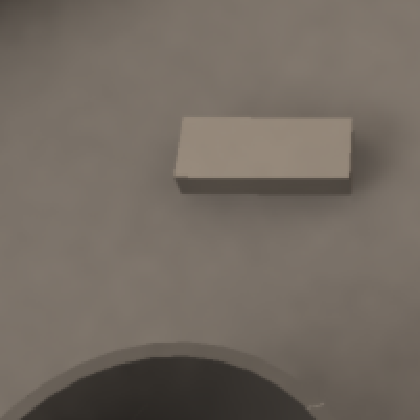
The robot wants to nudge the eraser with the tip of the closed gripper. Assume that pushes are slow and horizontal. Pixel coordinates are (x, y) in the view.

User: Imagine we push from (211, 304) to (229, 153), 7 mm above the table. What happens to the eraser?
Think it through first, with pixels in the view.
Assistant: In the view, it goes mostly up.
The center of mass is at (267, 156).
The push's line passes left of the center of mass.
Pushing up, left of the center of mass, turns it clockwise.
Answer: It slides, and turns clockwise by about 30° (seen from above).
